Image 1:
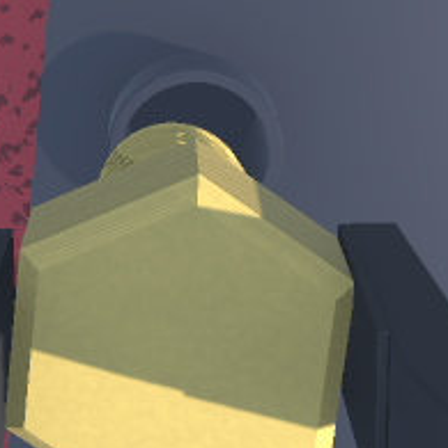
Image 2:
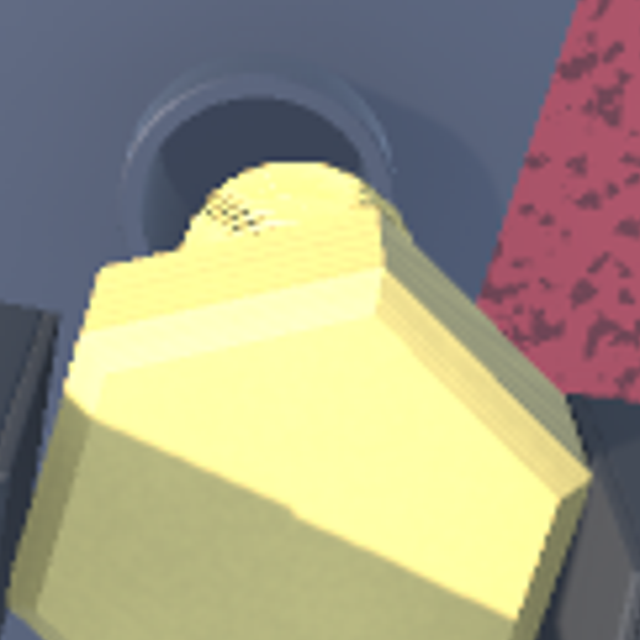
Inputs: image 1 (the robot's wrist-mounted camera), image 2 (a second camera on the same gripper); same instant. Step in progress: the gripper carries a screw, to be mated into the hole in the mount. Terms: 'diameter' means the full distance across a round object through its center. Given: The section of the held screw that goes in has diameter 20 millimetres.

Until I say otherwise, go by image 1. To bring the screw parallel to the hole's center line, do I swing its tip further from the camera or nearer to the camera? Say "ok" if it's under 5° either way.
ok
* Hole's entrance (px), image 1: [195, 153]
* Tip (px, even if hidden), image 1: [171, 191]
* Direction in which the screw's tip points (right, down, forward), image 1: [0.00, -0.20, 0.98]
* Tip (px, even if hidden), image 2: [296, 269]
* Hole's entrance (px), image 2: [257, 210]
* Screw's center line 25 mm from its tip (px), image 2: [295, 387]
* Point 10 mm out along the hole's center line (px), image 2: [255, 243]
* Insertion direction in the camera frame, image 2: [0.02, -0.21, 0.98]
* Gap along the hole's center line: 16 mm
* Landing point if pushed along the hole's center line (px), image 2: [296, 214]
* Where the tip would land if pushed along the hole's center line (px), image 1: [170, 155]
